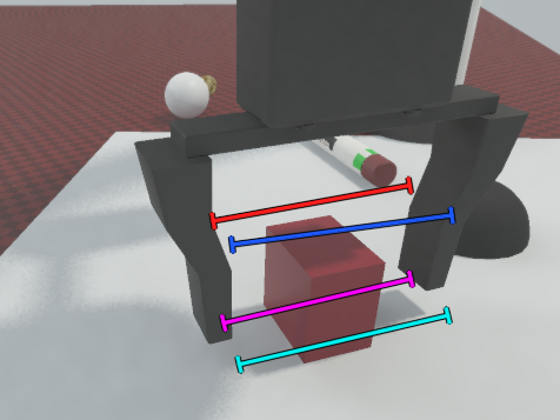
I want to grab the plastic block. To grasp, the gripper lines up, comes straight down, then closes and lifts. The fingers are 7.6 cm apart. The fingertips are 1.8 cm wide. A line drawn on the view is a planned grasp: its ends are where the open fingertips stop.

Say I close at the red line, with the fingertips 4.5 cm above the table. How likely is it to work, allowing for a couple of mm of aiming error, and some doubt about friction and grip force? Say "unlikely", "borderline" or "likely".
unlikely
